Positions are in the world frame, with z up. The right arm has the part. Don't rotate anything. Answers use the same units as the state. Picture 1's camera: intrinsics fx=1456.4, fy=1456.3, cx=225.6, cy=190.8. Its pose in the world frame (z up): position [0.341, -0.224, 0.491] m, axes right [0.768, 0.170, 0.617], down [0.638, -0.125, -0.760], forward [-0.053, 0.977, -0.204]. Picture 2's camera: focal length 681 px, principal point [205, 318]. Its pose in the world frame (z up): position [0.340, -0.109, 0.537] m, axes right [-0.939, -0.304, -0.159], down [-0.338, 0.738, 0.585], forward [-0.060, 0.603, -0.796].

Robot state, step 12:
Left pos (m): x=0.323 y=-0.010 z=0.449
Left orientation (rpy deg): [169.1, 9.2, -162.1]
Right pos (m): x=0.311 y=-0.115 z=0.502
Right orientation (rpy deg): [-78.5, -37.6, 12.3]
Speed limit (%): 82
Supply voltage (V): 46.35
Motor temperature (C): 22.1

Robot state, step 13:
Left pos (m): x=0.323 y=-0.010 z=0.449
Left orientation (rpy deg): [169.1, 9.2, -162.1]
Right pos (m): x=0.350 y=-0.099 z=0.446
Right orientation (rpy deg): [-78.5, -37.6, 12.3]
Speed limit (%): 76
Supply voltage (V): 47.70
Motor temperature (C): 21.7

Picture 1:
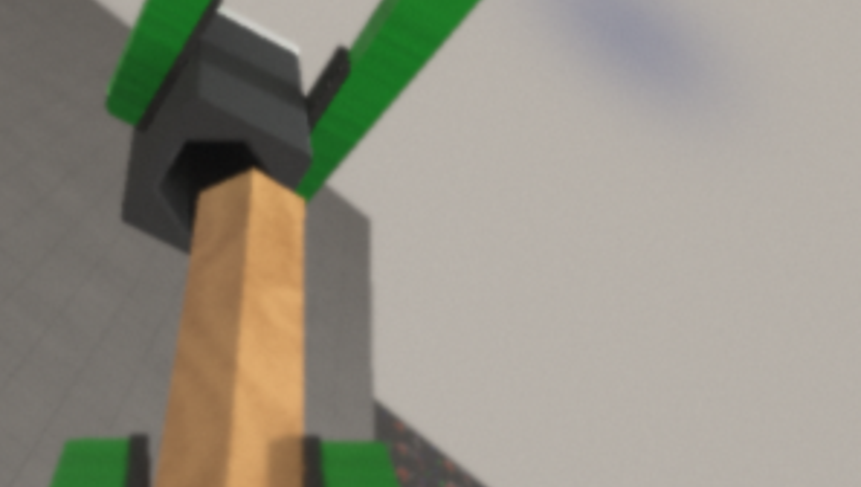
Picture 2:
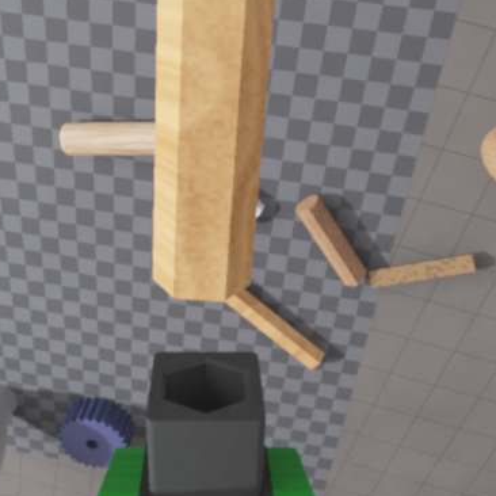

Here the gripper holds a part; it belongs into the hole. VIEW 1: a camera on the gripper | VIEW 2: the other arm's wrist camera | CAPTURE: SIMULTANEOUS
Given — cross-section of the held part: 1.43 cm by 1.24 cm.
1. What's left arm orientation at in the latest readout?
[169.1, 9.2, -162.1]

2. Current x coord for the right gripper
0.350 m

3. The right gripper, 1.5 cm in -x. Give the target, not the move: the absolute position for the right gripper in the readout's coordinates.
x=0.335 y=-0.099 z=0.446

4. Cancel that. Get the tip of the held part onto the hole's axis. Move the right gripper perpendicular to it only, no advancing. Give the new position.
x=0.350 y=-0.098 z=0.438
